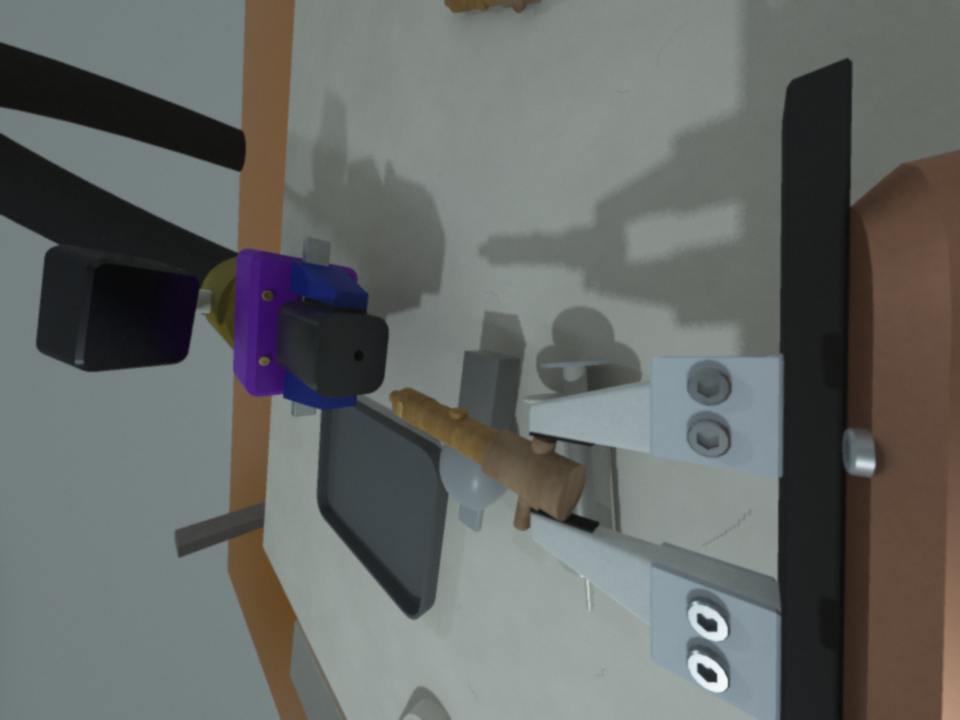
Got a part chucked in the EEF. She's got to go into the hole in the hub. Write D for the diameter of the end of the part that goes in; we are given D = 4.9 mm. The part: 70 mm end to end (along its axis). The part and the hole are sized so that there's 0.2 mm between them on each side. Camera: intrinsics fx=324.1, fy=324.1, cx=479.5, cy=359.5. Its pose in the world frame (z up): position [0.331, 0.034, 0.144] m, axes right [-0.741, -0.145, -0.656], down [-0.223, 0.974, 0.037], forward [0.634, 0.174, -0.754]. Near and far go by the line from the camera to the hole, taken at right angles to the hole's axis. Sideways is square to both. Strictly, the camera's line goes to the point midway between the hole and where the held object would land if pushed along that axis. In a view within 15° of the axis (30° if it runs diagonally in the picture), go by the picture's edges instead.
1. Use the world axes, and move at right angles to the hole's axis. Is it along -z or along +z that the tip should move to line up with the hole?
-z
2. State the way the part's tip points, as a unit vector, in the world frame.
[1.00, 0.00, -0.03]
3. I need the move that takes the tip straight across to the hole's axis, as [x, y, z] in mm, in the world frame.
[-0.1, -6.4, -5.3]
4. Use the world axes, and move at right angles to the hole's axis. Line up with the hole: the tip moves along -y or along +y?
-y
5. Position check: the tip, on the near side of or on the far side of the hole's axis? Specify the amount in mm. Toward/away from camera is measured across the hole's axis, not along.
2 mm to the near side
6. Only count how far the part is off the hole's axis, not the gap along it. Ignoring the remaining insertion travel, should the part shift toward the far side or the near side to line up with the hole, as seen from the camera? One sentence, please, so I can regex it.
It should shift toward the far side.
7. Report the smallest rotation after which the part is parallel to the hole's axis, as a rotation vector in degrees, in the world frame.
[0, 0, 0]
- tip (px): (394, 396)
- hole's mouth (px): (359, 355)
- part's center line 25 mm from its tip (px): (439, 420)
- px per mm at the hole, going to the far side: 2.1
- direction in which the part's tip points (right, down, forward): [-0.72, -0.22, 0.65]
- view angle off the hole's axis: 30°
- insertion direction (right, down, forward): [-0.72, -0.22, 0.65]
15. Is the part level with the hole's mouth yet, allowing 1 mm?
no
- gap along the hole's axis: 37 mm
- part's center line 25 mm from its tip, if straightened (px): (439, 420)
